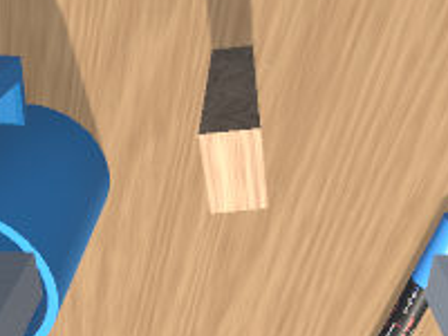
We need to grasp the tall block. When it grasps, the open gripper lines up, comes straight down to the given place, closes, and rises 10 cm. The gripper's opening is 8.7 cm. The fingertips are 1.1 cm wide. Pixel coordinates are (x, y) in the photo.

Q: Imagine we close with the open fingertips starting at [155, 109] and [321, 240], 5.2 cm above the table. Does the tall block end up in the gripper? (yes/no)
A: no
